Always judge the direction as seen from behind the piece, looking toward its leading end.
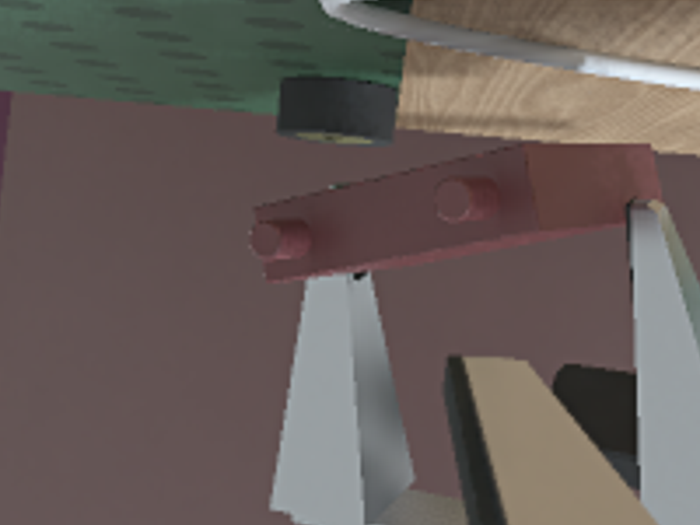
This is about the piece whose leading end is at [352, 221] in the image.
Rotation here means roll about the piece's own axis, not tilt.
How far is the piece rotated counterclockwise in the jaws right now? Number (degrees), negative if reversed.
-14
